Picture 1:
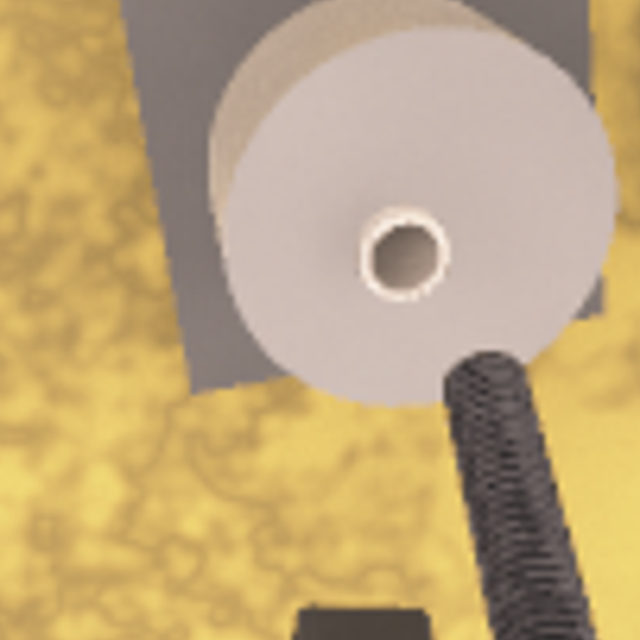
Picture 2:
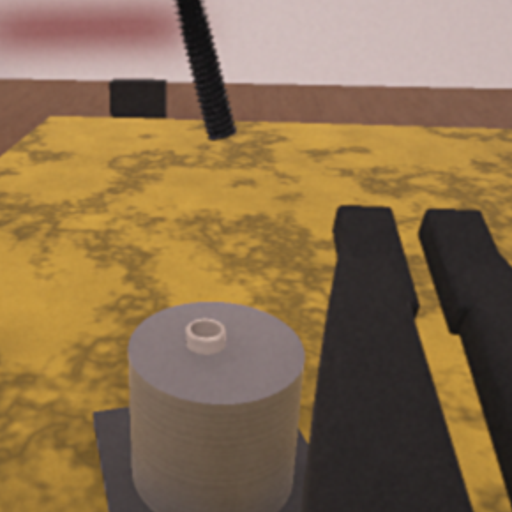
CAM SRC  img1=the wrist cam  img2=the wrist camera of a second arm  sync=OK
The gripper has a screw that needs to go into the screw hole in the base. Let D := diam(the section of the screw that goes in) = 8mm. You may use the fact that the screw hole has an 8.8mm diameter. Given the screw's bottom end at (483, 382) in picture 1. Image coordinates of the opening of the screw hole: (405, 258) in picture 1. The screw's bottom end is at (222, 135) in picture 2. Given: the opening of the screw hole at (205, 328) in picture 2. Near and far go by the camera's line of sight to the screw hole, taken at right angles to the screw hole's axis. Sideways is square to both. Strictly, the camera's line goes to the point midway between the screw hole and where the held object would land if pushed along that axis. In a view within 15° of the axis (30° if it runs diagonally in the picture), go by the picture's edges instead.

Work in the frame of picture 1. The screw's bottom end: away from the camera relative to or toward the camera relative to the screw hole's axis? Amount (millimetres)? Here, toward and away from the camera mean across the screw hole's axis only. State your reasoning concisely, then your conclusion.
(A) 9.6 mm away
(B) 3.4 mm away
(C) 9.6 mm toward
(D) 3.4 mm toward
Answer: Picture 1: tip at (483, 382), screw hole at (405, 258)
Picture 2: tip at (222, 135), screw hole at (205, 328)
Let g be the gap along the axis, d the offset away from picture 1's camera, and s the offset to the right in picture 1
s ≈ 0.4 mm
In picture 1 it looks 14.2 mm out along the axis: 0.31 g + 0.95 d = 14.2
In picture 2 it looks 48.1 mm out along the axis: 0.84 g - 0.34 d - 0.42 s = 48.1
Solving: g = 56.1 mm, d = -3.4 mm
Answer: D
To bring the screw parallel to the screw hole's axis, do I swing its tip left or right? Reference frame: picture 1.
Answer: left
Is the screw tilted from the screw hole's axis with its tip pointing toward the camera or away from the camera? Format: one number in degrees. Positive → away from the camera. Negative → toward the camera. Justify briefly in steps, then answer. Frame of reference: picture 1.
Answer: Tip at (483, 382)
30 mm back along its center line: (533, 593)
If it were straight, that would be at (561, 511)
The difference has a component of 66.8 px away from the camera
At about 10.86 px/mm, that's 66.8 / 10.86 = 6.2 mm
Its back end leans asin(6.2 / 30) = 12° that way, so its tip points toward the camera
Answer: -12
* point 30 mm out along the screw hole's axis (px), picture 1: (447, 330)
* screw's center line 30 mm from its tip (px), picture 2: (192, 16)
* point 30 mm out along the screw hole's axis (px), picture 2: (208, 232)
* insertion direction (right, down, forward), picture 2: [0.01, 0.92, 0.39]
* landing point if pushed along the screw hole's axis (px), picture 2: (216, 325)
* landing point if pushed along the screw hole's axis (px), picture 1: (394, 234)
